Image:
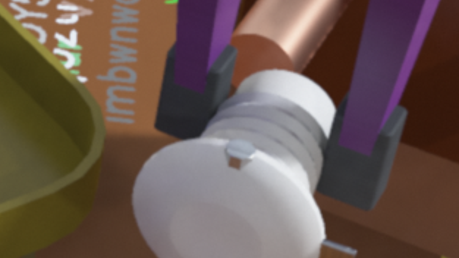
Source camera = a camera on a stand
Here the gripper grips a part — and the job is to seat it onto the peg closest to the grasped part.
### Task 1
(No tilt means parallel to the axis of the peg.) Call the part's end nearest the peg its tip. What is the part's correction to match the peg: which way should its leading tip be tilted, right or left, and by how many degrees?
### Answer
Right, 4 degrees

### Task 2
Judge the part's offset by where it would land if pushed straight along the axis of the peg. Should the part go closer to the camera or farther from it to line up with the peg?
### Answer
Farther

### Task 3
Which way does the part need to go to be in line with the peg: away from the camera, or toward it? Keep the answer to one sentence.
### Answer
It needs to go away from the camera.

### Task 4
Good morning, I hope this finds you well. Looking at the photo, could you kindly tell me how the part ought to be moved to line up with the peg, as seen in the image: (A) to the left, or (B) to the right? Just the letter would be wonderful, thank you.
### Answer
A

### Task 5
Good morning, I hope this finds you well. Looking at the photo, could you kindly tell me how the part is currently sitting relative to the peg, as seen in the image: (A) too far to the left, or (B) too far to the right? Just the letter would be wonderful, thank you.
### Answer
B
